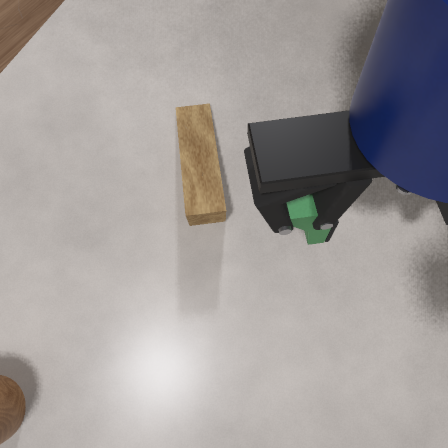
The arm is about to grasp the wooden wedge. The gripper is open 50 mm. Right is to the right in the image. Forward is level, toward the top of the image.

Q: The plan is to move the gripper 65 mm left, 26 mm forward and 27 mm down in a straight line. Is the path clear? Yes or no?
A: Yes
